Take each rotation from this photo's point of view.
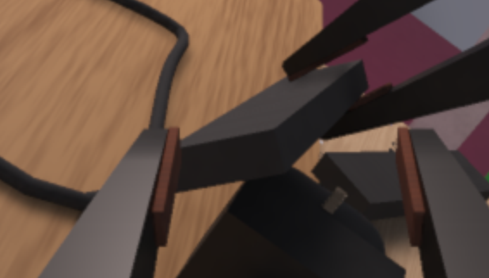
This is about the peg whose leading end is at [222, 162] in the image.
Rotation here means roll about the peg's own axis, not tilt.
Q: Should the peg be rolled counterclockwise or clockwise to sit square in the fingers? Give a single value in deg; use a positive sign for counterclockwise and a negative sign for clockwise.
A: 15

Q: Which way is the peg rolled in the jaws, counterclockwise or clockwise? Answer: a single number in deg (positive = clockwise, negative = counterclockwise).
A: 15
